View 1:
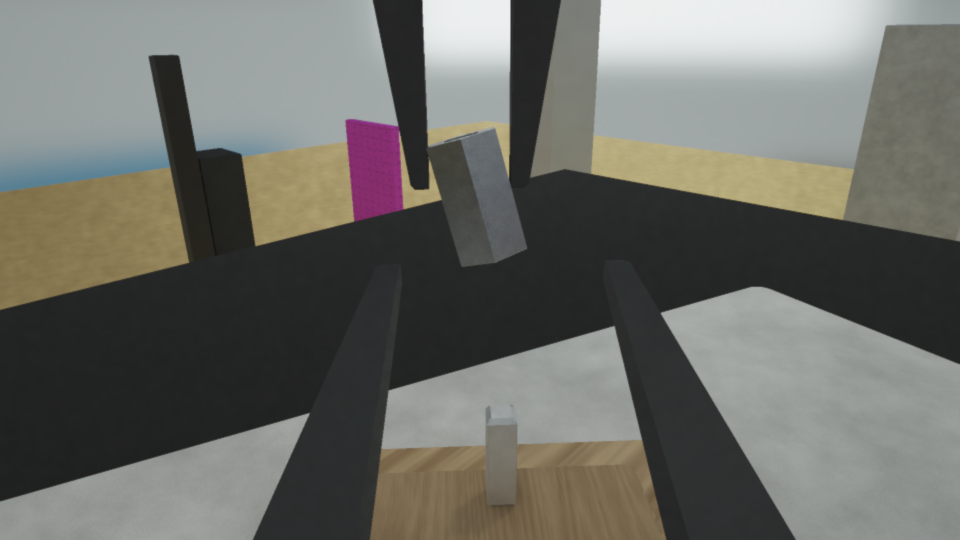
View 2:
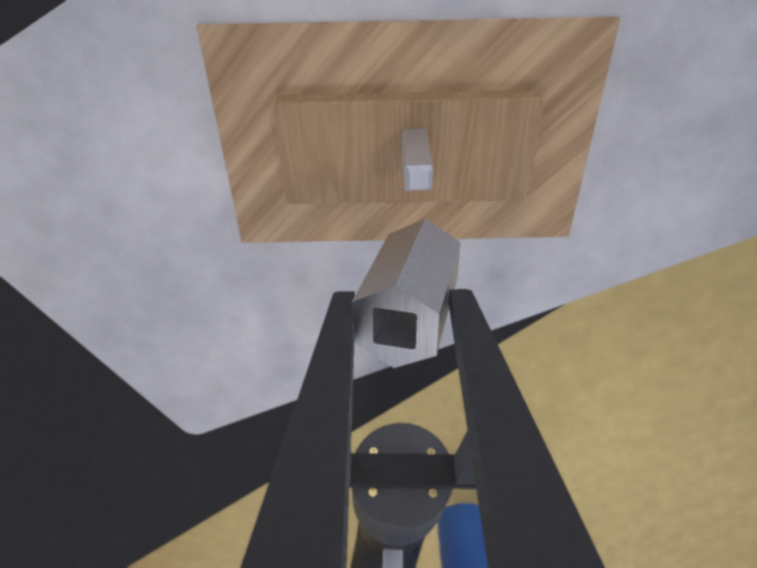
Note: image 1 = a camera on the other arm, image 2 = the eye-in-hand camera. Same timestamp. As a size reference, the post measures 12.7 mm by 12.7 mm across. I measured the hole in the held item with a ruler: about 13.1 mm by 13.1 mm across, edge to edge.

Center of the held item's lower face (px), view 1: [493, 253]
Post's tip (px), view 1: [501, 411]
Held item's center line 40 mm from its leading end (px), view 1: [464, 151]
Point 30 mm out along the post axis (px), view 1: [501, 348]
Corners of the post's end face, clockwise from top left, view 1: [487, 404], [512, 404], [514, 418], [489, 419]
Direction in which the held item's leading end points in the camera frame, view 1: [0.27, 0.93, 0.26]
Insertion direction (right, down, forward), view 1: [0.01, 0.93, 0.37]
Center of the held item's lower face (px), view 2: [423, 255]
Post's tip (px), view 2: [419, 180]
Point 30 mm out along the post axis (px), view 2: [423, 214]
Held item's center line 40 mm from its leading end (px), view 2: [398, 318]
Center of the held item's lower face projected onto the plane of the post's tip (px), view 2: [413, 168]
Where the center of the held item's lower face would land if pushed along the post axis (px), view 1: [493, 404]

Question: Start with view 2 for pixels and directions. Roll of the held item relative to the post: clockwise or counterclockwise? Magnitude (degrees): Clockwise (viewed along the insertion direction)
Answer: 0°

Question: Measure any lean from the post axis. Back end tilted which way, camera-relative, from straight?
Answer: Toward the camera.

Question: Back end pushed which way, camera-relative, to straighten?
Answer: Away from the camera.

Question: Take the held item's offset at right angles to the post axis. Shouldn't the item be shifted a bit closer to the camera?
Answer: No

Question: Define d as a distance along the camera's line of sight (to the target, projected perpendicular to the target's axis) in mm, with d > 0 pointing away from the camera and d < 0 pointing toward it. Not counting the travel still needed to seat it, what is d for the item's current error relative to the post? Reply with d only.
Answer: -6.1

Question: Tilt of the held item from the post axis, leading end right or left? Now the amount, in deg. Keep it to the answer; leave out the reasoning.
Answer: Right, 14°

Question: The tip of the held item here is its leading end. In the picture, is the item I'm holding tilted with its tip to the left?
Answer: No

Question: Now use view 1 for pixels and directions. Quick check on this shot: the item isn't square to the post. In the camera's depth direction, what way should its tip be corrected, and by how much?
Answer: Away from the camera, 5°

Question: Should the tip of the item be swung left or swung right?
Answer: It should be swung left.

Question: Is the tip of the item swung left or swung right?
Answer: It's swung right.
